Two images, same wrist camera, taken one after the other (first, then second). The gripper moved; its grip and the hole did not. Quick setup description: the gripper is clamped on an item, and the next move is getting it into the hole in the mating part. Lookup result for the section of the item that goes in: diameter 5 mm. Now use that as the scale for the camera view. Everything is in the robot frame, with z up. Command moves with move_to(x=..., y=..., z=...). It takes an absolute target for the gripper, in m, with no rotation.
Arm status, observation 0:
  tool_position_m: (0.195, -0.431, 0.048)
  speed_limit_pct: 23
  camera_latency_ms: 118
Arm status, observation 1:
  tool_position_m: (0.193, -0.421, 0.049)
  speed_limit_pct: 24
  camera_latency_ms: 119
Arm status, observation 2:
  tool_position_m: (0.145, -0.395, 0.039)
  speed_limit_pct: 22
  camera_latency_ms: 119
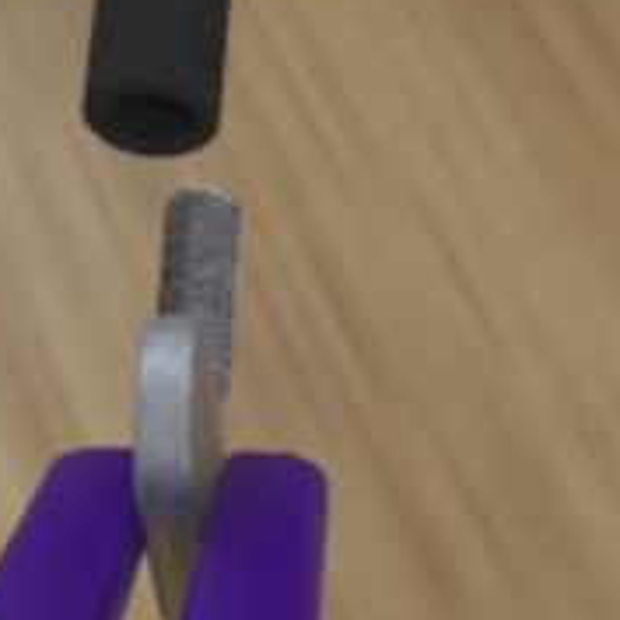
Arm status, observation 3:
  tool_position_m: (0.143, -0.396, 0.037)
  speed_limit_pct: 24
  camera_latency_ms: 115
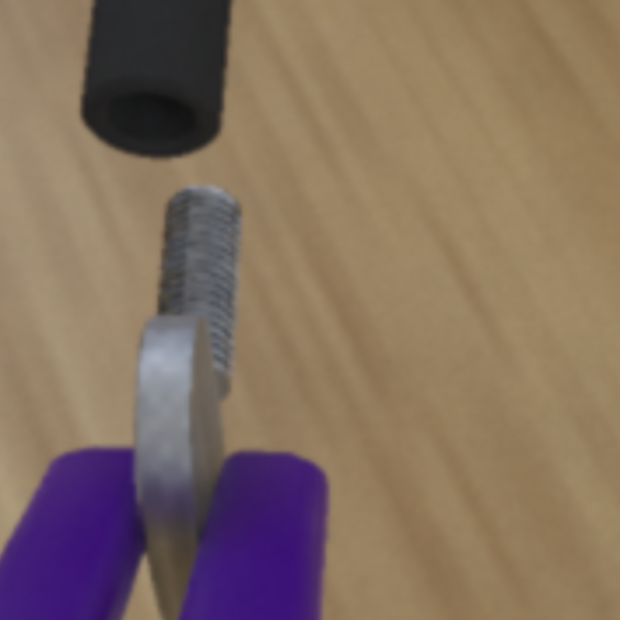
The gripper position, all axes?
(0.143, -0.396, 0.037)

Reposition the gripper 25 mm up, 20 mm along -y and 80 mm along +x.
move_to(x=0.223, y=-0.416, z=0.062)

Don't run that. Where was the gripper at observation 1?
(0.193, -0.421, 0.049)
